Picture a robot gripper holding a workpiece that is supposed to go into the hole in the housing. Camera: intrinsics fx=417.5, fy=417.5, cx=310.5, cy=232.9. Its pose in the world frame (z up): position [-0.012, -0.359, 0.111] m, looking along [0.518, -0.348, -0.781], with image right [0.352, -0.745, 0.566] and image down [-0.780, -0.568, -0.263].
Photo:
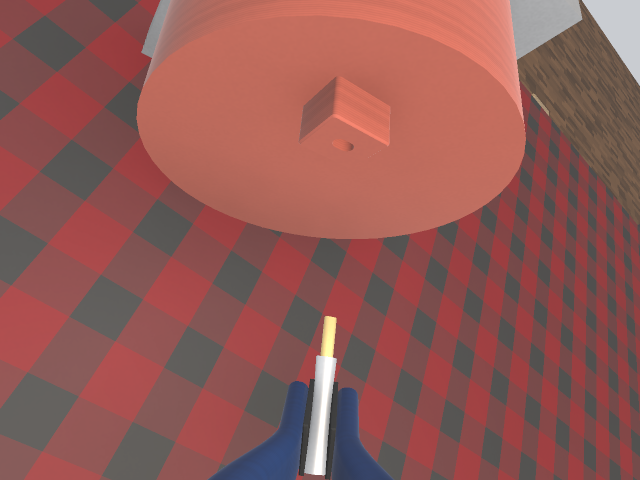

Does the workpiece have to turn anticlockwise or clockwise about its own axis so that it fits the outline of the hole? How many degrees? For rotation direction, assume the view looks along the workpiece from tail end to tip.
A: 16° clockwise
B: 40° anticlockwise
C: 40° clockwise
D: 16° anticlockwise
A

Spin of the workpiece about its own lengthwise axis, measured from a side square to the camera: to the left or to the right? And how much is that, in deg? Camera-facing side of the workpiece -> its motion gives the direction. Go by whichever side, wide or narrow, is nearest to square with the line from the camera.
20° right

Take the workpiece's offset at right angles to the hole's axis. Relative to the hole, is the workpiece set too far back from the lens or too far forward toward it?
Too far back from the lens, 59.1 mm.

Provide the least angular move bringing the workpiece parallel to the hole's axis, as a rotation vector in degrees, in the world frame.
[0, 0, 1]

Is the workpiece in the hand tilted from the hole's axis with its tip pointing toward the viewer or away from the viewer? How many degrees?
0°

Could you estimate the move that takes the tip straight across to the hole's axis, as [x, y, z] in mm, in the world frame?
[-11.1, 33.3, 47.5]

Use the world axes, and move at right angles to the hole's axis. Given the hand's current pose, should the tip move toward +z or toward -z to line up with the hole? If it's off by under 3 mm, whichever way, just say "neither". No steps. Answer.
+z

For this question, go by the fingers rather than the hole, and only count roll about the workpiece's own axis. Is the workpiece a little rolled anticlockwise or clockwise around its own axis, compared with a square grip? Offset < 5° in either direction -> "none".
Clockwise

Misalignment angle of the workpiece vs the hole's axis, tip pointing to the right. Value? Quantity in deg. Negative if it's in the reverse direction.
+1

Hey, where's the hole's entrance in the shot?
[343, 145]

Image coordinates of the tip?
[330, 317]

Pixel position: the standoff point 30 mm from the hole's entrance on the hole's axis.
[328, 318]

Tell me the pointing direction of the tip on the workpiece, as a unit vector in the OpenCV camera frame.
[0.12, -0.91, 0.39]

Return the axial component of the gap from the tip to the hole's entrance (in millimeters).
18.0

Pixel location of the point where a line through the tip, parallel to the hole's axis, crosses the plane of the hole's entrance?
[335, 258]

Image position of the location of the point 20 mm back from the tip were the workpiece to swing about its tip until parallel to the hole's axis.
[324, 391]
